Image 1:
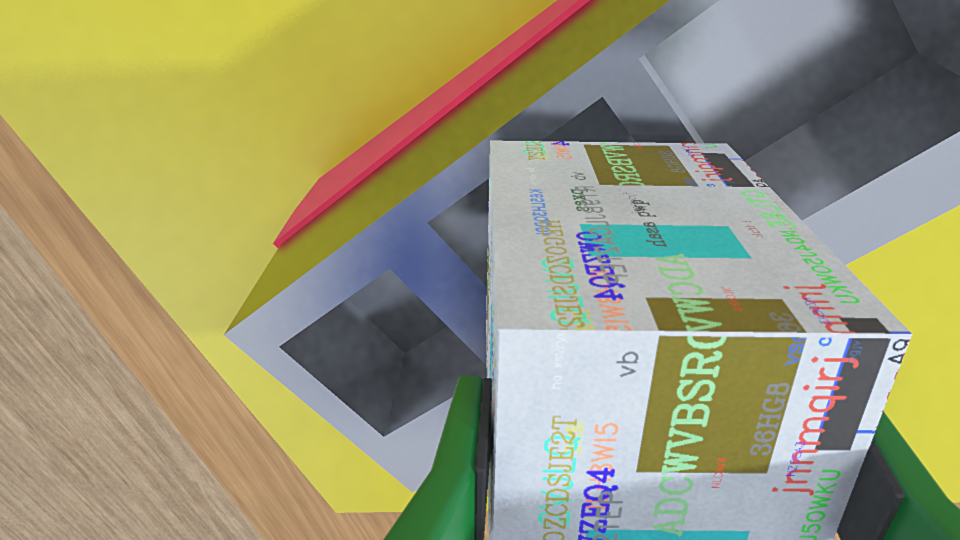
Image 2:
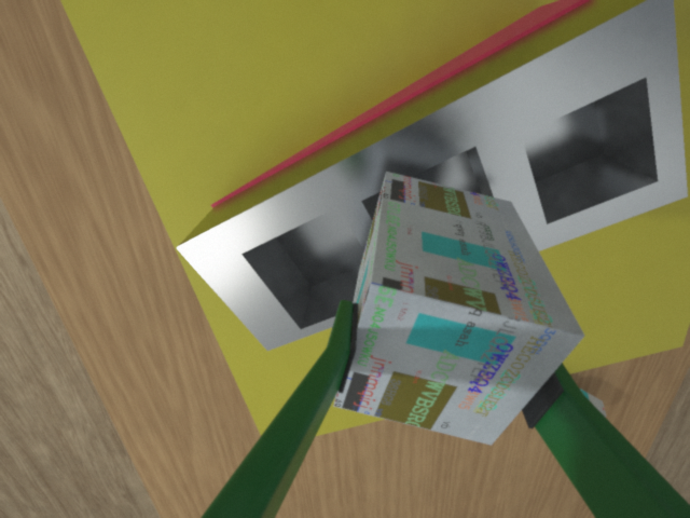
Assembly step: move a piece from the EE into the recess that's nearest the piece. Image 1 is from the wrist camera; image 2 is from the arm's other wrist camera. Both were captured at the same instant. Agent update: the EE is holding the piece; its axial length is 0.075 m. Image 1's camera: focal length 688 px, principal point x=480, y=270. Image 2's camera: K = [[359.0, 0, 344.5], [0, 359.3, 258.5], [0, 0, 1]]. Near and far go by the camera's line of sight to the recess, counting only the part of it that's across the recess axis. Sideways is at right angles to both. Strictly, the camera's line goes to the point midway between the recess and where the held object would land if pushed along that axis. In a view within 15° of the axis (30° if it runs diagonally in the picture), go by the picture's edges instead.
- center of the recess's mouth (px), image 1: x=573, y=240
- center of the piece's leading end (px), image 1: x=597, y=247
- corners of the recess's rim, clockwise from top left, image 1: x=427, y=222, x=602, y=96, x=720, y=258, x=550, y=354
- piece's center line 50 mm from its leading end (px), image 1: x=639, y=375
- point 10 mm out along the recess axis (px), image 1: x=575, y=260
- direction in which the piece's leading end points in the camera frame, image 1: [0.00, -0.48, 0.88]
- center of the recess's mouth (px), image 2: x=437, y=224
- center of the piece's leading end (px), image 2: x=427, y=239
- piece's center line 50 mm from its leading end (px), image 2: x=434, y=315
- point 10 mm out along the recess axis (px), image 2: x=441, y=234
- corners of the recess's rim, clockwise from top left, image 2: x=361, y=200, x=475, y=146, x=511, y=246, x=407, y=285
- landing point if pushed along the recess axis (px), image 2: x=425, y=229
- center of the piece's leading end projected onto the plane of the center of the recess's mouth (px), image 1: x=594, y=227

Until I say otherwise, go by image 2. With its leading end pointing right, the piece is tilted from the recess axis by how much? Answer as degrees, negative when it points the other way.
5

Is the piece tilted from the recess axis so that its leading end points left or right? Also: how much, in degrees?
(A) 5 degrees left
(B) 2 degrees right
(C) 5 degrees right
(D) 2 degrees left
C

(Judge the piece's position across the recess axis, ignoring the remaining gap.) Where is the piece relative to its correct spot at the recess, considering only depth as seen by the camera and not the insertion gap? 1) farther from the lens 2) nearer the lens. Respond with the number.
1

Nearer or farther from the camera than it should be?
farther

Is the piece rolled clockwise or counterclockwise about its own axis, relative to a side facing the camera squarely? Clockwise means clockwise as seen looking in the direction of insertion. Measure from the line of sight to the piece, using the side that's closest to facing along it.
clockwise

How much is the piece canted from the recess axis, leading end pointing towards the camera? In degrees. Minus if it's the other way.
1

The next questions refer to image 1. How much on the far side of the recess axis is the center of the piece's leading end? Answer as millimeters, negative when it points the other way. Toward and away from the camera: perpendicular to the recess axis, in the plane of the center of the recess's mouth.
-3

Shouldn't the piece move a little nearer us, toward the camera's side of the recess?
No
